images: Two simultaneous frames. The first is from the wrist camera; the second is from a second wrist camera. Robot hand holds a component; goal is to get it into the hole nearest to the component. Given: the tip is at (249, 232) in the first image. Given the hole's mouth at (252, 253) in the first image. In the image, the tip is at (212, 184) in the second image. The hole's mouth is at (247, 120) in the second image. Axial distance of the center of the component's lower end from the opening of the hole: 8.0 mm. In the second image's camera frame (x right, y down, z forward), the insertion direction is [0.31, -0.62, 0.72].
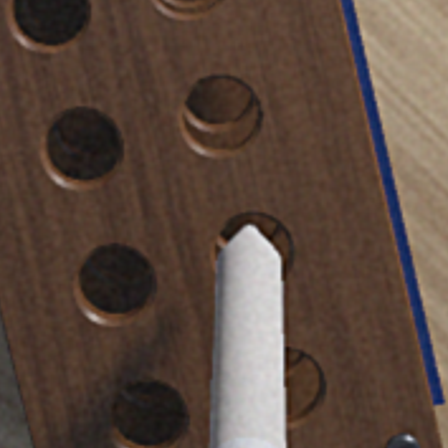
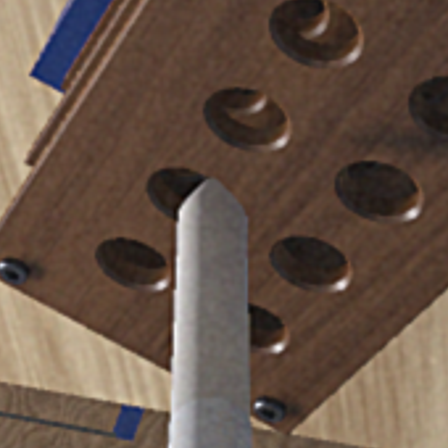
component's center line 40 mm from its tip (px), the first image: (247, 446)
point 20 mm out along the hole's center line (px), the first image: (259, 292)
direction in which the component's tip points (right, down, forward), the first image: [0.05, -0.43, 0.90]
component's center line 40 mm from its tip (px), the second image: (210, 407)
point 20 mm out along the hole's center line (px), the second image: (202, 241)
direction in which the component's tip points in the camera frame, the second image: [0.05, -0.43, 0.90]
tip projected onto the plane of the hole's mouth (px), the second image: (229, 139)
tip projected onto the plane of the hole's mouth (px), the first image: (246, 219)
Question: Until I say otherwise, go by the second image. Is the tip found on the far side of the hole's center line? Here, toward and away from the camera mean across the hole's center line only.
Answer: yes
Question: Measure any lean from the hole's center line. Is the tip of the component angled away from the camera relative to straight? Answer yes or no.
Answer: yes
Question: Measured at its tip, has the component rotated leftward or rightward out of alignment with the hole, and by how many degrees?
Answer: Leftward, 11°
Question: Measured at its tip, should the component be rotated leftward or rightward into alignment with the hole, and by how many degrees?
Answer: Rightward, 11°
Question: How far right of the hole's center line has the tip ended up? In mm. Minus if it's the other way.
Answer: -1.2
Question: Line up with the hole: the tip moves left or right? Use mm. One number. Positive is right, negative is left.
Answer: 1.2
